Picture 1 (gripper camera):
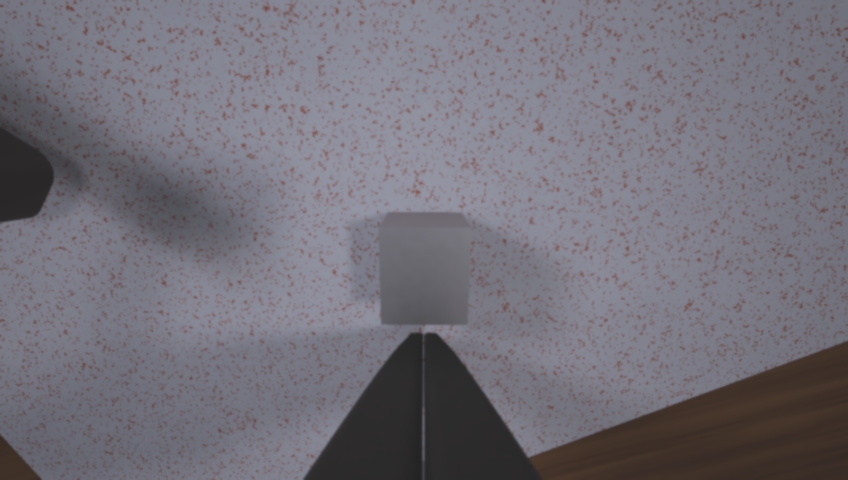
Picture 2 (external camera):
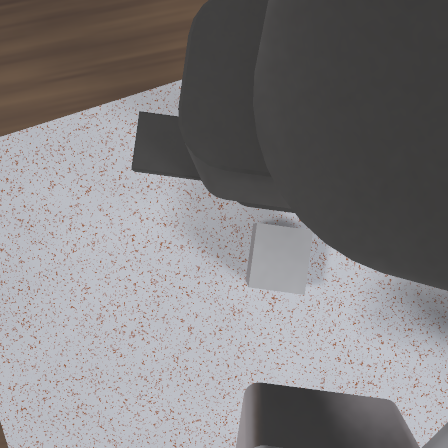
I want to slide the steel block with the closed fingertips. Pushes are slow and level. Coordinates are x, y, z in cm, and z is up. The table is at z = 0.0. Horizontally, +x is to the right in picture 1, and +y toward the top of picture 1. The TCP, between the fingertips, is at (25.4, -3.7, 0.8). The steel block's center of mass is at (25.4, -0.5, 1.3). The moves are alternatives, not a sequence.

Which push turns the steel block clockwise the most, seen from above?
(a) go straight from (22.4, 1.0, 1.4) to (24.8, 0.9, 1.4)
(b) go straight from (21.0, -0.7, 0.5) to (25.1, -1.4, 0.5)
(a)

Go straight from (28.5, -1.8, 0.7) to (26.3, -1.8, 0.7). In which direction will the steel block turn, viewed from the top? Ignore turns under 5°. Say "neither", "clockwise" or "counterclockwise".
clockwise

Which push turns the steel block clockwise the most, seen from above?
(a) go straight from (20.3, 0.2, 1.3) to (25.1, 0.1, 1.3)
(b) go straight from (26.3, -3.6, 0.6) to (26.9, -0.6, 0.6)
(a)

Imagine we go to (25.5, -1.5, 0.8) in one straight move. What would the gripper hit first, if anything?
The steel block

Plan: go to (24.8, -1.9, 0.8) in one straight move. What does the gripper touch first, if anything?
The steel block

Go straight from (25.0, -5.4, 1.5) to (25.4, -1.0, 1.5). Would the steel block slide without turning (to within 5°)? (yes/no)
yes

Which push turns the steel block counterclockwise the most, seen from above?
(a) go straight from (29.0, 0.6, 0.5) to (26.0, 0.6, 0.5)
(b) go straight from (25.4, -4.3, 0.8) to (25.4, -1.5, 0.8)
(a)

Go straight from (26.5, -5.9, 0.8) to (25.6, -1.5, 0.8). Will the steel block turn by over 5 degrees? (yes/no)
no

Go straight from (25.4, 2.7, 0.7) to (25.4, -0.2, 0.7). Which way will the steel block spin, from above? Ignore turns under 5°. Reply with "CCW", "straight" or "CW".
straight
